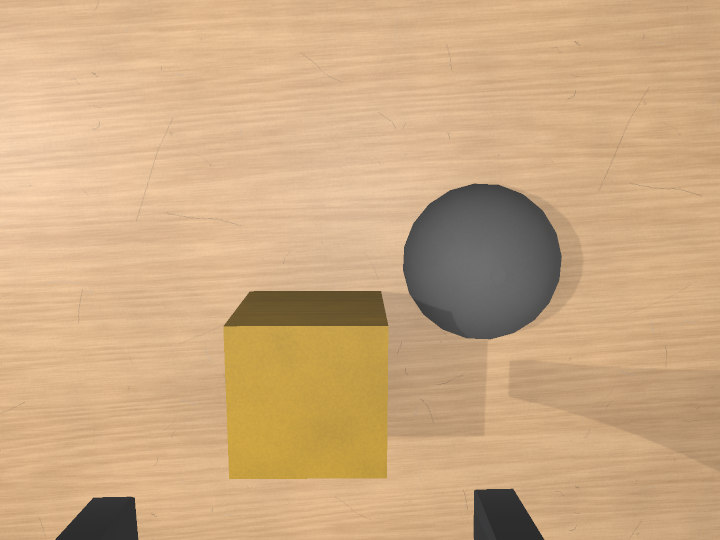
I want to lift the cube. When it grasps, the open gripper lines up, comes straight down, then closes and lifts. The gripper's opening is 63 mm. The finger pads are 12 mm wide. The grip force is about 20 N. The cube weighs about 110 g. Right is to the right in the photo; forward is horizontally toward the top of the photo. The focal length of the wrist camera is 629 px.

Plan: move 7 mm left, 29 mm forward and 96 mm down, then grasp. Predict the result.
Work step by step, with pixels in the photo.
Open fingertips: (209, 274) and (401, 270)
Their height above the table: 30 mm
Way in: clear.
Between the pads: nothing. They close 7 mm to the side of it.
Answer: The fingers miss it, and close on air.
